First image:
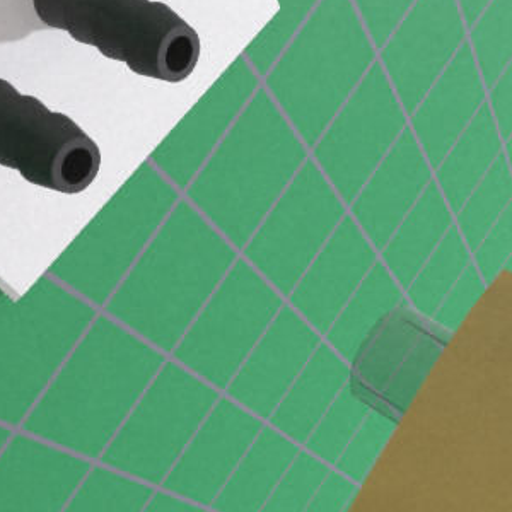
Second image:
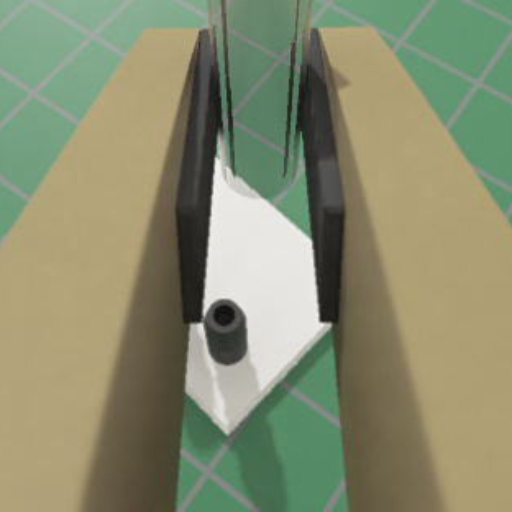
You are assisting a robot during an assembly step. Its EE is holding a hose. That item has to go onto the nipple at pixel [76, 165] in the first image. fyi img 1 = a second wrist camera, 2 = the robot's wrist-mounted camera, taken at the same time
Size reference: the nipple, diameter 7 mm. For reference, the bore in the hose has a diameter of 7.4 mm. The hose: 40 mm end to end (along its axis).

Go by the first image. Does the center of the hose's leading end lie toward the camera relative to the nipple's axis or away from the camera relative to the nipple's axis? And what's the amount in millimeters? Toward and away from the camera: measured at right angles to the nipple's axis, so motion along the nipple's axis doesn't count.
11.2 mm away

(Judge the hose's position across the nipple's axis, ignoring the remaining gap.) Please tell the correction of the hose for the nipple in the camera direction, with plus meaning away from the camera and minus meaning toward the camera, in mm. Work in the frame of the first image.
-11.2 mm

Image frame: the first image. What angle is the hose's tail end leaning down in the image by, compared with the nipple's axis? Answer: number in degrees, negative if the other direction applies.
1
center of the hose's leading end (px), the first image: (382, 351)
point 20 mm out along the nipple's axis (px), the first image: (246, 266)
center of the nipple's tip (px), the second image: (224, 315)
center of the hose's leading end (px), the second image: (259, 165)
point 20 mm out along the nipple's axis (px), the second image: (218, 265)
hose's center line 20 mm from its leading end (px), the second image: (259, 79)
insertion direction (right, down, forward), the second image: [0.02, 0.53, 0.85]
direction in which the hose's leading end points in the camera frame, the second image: [0.01, 0.52, 0.86]
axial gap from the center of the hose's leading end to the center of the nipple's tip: 29.8 mm
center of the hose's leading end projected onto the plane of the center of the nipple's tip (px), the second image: (259, 255)
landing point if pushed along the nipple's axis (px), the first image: (146, 211)

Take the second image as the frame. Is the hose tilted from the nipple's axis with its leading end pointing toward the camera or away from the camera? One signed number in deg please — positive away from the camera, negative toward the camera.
1
